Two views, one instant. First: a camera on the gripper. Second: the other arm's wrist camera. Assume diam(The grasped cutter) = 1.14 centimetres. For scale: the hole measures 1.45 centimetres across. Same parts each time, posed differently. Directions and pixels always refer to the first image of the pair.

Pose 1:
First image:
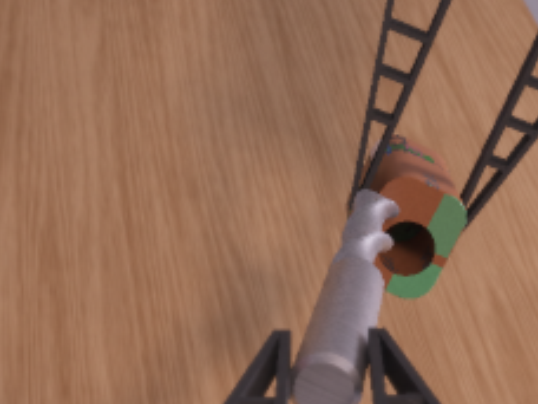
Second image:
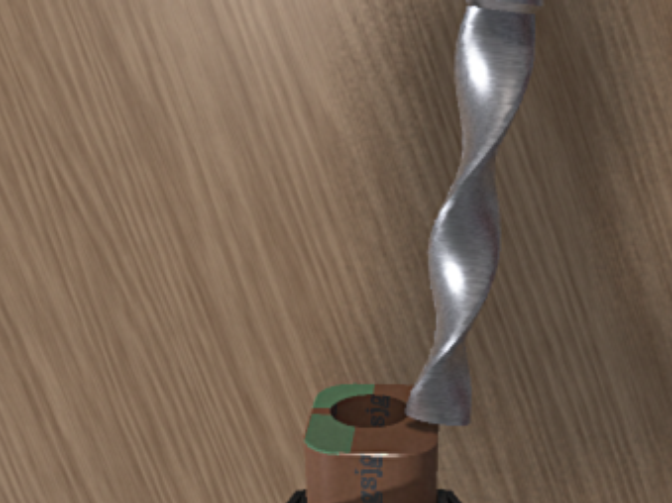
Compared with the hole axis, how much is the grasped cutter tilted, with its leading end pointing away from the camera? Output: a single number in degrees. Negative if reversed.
3.1
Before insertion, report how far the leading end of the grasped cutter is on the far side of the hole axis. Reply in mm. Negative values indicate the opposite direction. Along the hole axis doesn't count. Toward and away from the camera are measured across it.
-13.6
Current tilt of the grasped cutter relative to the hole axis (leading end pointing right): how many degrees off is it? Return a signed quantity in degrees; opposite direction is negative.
6.2
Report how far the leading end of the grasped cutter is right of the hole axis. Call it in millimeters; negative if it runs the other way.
-4.9
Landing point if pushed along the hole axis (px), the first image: [376, 201]
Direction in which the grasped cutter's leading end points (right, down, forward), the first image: [0.09, -0.34, 0.94]

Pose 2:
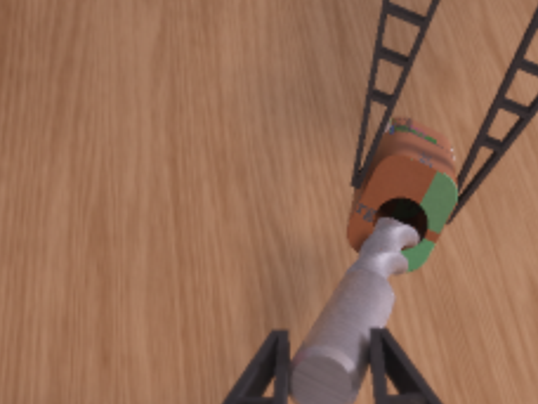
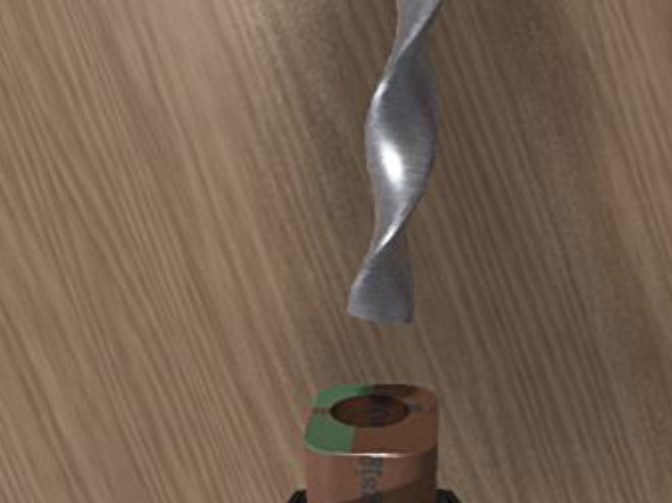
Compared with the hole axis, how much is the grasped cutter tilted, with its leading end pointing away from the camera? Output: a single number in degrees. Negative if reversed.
5.8
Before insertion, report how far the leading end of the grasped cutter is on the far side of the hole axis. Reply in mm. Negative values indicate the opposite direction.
-3.6
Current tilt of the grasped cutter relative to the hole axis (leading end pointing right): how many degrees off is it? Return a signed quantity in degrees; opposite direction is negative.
5.1
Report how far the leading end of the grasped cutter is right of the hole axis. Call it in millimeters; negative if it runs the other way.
-0.7
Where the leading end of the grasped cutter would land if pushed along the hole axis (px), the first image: [398, 210]
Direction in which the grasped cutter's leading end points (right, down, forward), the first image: [0.14, -0.27, 0.95]
